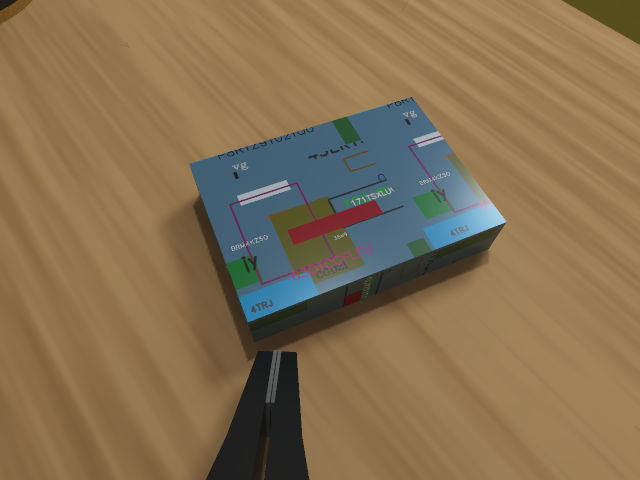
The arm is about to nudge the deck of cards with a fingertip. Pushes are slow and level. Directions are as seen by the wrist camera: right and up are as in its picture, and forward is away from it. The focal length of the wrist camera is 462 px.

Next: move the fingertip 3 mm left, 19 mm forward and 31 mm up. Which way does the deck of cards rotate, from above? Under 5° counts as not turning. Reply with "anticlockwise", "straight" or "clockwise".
clockwise

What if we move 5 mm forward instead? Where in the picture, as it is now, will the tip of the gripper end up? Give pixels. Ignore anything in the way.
[279, 361]

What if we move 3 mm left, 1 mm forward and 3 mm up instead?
[267, 354]

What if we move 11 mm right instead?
[314, 365]

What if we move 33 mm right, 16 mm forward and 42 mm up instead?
[383, 222]

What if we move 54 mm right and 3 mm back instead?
[465, 368]
